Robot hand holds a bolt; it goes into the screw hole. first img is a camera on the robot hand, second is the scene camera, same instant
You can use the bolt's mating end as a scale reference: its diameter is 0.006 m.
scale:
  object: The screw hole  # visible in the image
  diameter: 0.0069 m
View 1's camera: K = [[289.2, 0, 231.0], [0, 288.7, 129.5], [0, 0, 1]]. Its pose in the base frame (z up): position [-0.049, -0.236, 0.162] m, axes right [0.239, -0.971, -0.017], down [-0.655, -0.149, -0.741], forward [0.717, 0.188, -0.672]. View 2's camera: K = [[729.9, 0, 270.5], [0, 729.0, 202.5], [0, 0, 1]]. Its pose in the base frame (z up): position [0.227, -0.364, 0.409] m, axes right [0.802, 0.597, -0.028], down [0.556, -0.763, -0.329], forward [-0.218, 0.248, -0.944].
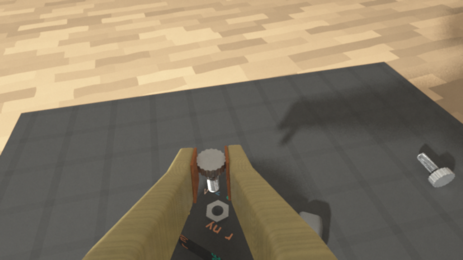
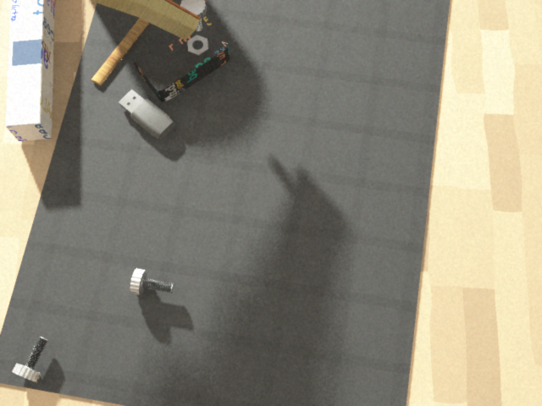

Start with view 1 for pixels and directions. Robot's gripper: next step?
Move the bolt 1 mm right and 2 mm to the near side. Then slide it straight in.
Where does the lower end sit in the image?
[213, 187]
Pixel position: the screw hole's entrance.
[217, 210]
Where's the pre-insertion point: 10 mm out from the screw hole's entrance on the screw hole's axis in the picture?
[216, 200]
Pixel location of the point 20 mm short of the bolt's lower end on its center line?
[211, 162]
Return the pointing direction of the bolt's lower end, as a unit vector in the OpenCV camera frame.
[0.02, 0.74, 0.67]
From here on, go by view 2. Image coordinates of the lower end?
[197, 27]
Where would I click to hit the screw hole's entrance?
[197, 44]
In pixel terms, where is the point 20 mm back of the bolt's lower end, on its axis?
[193, 7]
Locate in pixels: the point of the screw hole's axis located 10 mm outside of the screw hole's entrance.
[195, 36]
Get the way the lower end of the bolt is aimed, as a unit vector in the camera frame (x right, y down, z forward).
[0.03, 0.33, 0.94]
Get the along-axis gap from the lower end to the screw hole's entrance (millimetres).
19 mm
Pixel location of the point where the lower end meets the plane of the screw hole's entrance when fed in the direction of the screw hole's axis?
[201, 44]
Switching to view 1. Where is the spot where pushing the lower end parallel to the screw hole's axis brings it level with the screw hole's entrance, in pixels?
[215, 207]
